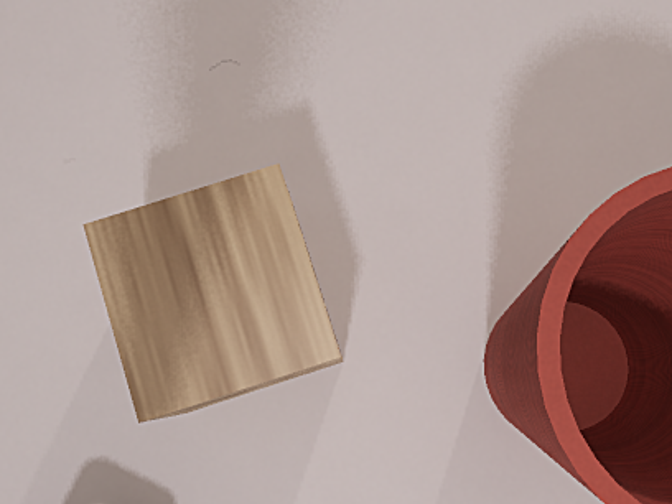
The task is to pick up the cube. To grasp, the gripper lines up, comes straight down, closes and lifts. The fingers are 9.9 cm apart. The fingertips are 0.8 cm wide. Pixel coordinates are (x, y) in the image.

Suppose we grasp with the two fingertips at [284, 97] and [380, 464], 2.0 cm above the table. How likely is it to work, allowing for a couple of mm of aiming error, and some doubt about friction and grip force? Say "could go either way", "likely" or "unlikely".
could go either way
